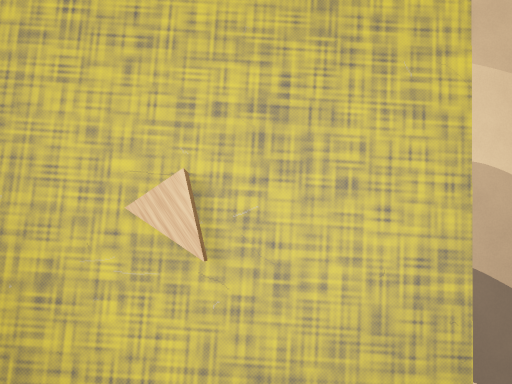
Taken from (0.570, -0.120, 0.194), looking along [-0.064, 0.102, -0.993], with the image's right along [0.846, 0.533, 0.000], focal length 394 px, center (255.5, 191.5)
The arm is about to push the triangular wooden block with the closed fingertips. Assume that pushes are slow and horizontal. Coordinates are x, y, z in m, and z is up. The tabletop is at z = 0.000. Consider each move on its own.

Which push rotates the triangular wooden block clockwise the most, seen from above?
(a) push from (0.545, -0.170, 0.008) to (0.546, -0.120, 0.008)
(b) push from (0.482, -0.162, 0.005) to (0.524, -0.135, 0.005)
(b)
